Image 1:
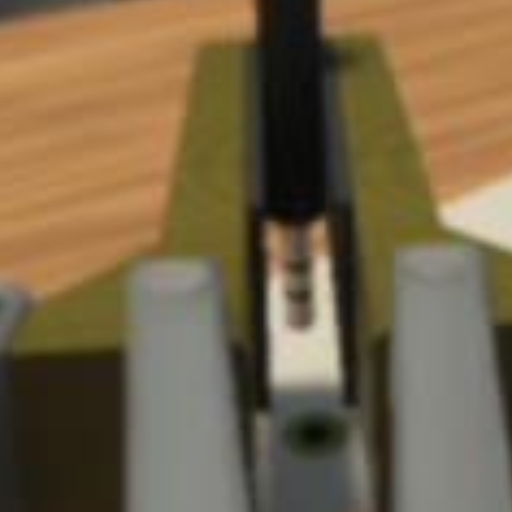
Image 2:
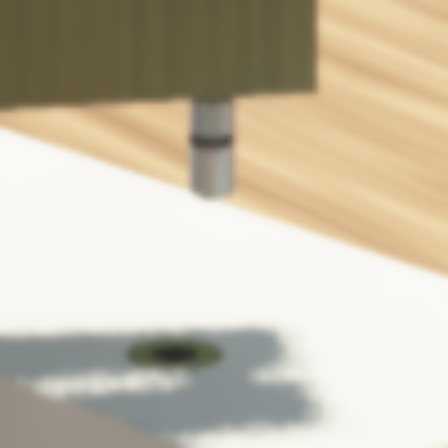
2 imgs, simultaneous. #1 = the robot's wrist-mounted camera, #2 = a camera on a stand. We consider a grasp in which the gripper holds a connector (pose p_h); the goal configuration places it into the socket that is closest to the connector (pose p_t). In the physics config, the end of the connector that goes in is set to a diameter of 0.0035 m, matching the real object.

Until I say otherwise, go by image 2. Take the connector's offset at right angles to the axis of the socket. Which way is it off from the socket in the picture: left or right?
Right

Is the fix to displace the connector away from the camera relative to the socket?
No
